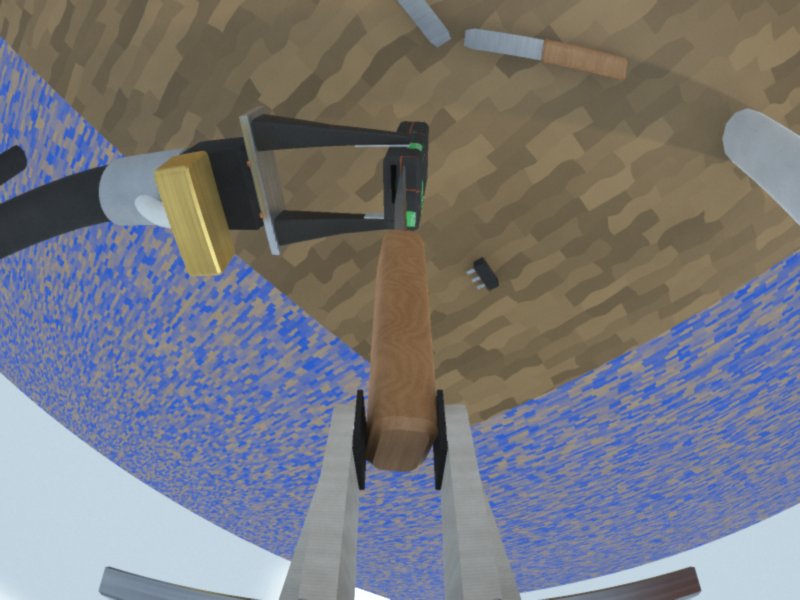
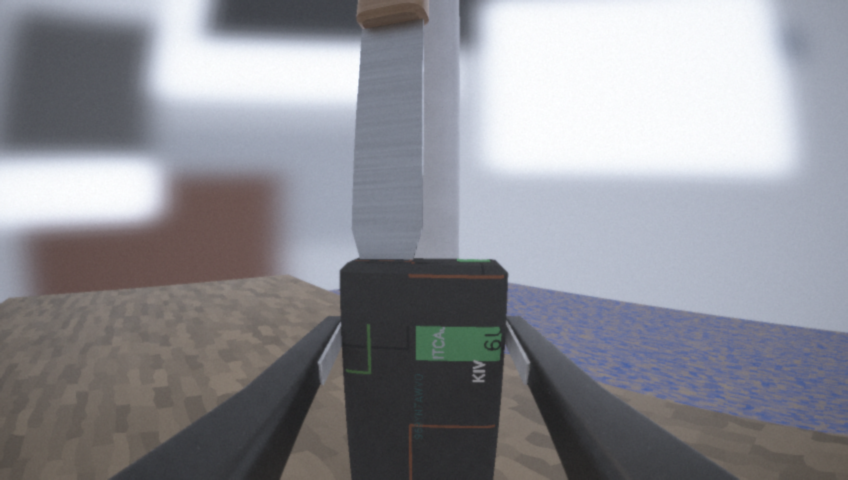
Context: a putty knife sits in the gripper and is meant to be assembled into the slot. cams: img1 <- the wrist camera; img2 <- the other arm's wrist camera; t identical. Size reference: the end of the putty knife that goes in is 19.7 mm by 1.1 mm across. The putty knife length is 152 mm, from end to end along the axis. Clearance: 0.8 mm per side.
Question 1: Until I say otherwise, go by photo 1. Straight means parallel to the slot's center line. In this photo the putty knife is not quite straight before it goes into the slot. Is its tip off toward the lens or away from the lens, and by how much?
Away from the lens, 3°
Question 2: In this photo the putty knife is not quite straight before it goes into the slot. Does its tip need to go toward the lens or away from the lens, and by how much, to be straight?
Toward the lens, 3°
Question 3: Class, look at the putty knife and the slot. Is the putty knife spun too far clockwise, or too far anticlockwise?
clockwise
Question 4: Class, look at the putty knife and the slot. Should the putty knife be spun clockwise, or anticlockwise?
anticlockwise
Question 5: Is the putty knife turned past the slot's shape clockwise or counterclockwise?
clockwise
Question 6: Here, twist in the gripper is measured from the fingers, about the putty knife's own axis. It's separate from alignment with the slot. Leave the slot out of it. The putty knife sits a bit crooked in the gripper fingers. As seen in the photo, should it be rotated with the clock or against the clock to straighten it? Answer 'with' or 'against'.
against
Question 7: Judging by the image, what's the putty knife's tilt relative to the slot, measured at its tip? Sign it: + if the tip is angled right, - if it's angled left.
-6°
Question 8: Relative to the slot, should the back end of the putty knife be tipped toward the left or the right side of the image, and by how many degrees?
Toward the left side, 6 degrees
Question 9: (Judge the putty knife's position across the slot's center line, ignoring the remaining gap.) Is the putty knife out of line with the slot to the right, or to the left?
right
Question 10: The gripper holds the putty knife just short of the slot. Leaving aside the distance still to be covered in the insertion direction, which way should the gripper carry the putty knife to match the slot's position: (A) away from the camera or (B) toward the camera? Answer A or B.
A
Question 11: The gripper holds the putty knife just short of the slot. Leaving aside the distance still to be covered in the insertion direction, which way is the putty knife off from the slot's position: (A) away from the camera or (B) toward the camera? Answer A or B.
B
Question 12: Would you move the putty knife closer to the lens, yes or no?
No
